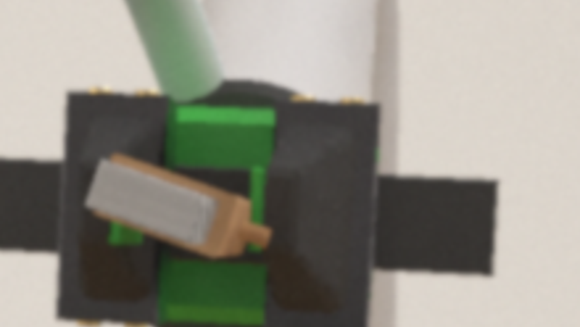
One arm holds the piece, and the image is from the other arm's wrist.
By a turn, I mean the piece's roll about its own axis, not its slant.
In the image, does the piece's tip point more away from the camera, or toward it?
Toward
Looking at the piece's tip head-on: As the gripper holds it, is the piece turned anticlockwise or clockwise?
Clockwise
